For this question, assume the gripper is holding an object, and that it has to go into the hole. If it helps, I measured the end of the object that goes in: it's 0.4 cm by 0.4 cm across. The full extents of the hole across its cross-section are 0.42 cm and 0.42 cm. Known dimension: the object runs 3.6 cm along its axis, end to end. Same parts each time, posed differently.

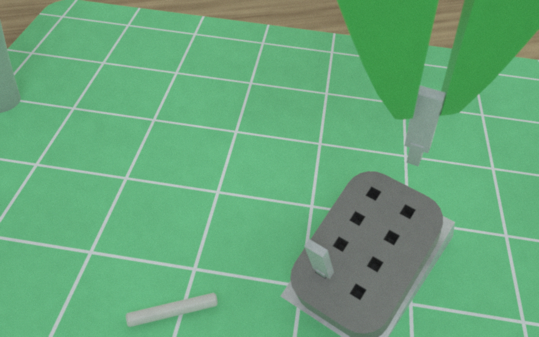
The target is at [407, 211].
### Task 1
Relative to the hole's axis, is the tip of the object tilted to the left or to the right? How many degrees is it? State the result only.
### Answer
left, 4°
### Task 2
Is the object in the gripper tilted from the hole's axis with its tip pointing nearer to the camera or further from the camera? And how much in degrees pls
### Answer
nearer, 3°
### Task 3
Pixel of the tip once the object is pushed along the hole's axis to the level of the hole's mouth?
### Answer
[409, 209]

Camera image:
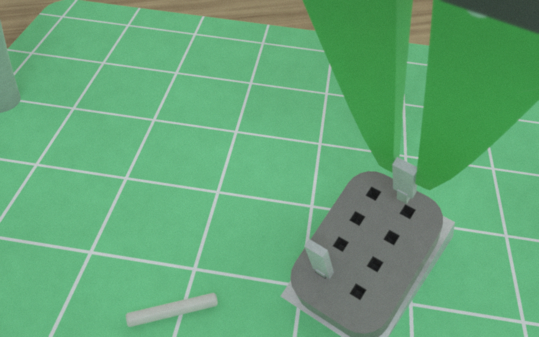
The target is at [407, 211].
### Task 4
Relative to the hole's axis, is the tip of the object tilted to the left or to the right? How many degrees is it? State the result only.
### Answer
right, 1°
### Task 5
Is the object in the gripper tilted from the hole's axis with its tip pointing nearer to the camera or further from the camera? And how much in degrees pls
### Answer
further, 8°
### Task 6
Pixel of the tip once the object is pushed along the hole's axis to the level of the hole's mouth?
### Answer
[403, 209]

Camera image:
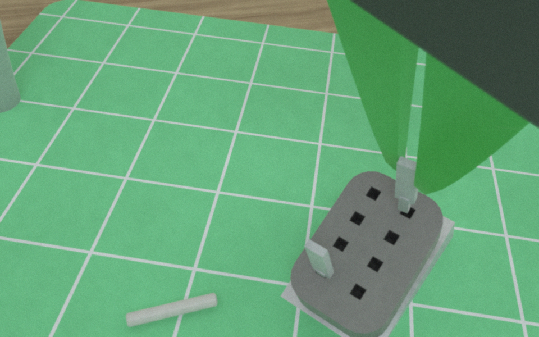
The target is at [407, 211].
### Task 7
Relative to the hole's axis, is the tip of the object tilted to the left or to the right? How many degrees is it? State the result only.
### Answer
left, 1°
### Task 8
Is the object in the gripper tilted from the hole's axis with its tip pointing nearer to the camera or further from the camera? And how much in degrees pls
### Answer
nearer, 1°
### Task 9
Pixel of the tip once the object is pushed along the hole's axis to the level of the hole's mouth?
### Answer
[404, 209]

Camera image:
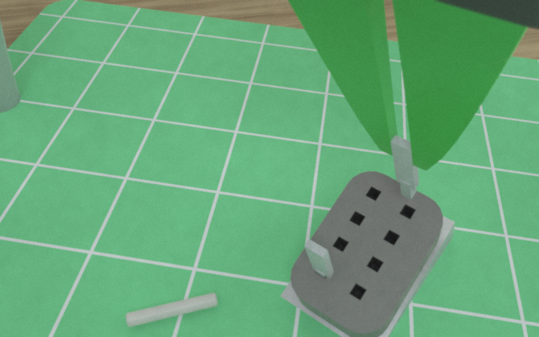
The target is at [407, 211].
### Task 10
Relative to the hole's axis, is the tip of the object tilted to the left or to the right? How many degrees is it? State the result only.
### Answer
right, 5°
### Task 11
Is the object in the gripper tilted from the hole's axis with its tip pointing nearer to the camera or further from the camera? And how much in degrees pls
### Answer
nearer, 3°
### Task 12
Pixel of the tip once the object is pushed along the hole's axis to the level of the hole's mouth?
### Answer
[408, 203]

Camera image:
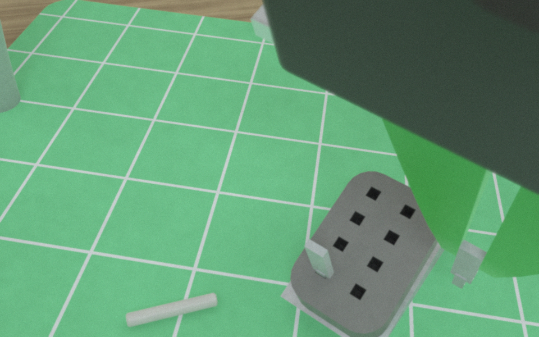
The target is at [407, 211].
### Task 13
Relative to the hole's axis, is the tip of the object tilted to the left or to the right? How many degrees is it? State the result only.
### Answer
0°
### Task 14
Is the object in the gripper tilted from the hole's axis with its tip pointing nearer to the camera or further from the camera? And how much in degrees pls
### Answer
0°
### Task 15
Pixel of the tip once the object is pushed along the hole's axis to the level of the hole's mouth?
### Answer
[458, 283]

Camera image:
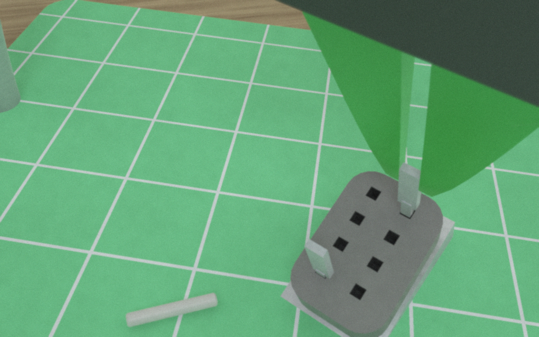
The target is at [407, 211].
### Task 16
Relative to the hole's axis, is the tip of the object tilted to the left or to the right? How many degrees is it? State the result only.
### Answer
0°
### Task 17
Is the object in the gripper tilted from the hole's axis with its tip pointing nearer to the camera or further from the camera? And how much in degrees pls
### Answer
0°
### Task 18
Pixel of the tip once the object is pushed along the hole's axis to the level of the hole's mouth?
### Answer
[407, 211]

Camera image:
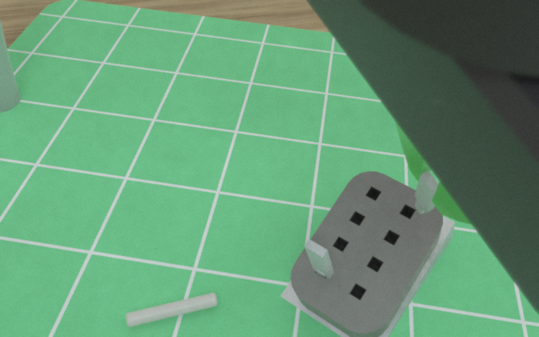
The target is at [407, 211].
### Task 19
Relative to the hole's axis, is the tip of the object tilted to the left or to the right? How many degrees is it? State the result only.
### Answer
left, 2°
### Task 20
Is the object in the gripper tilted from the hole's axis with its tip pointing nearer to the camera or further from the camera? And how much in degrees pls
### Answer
further, 9°
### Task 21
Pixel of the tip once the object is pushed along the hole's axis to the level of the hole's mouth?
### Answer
[420, 215]

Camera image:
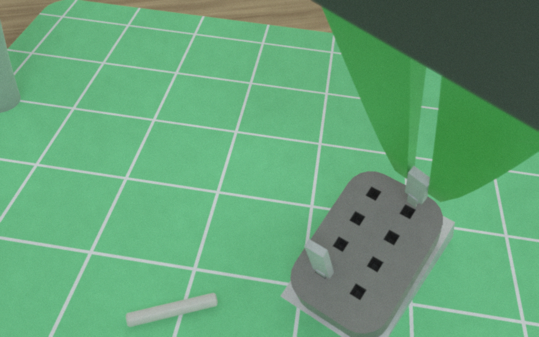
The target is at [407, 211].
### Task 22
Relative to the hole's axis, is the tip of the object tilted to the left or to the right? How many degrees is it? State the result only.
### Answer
left, 1°
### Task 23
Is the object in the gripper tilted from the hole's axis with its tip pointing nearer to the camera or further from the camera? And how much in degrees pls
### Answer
further, 10°
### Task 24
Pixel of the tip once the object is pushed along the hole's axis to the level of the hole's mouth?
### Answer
[413, 205]
